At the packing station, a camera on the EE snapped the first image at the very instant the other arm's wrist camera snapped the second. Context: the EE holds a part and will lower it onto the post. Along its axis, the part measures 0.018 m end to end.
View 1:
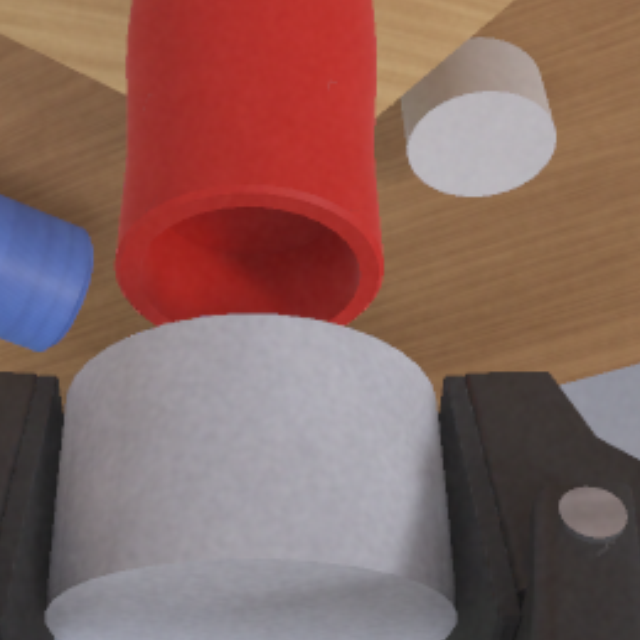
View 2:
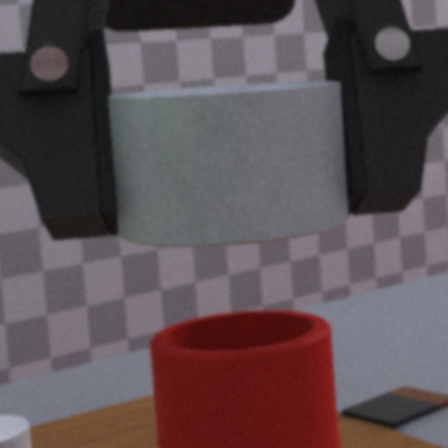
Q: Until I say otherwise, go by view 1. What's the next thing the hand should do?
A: It's lined up and straight, so slide it straight on.
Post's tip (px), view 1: [249, 279]
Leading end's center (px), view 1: [251, 417]
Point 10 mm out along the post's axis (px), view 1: [248, 375]
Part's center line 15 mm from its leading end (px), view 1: [251, 592]
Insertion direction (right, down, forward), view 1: [0.01, -0.82, 0.57]
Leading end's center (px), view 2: [234, 226]
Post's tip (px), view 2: [240, 330]
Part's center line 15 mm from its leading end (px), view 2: [227, 113]
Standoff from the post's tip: 14 mm
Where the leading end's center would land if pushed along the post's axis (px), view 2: [242, 330]
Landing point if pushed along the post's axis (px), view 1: [252, 279]
